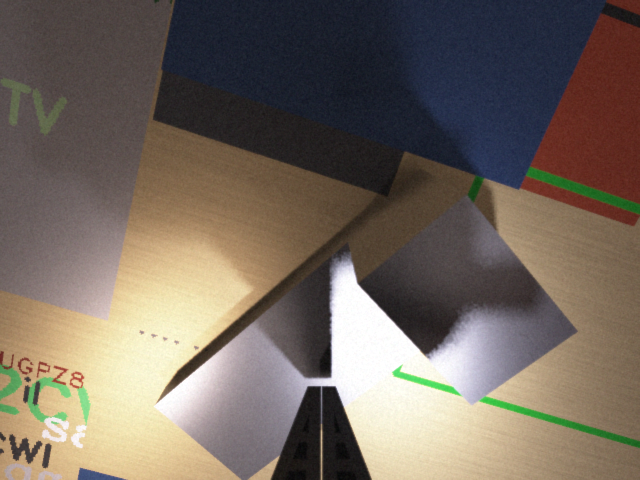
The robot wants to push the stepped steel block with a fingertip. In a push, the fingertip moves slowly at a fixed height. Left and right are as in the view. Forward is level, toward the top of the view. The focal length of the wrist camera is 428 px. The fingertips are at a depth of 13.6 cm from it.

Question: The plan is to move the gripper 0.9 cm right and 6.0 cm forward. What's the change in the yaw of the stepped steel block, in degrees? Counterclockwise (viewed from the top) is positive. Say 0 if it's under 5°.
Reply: -13

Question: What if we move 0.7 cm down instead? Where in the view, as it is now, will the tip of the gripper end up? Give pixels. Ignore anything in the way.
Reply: (321, 380)

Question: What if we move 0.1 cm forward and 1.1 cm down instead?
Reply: (321, 370)

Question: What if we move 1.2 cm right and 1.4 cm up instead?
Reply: (364, 425)

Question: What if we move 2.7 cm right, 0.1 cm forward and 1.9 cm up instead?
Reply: (421, 436)

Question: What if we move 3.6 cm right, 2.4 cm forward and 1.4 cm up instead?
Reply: (456, 349)
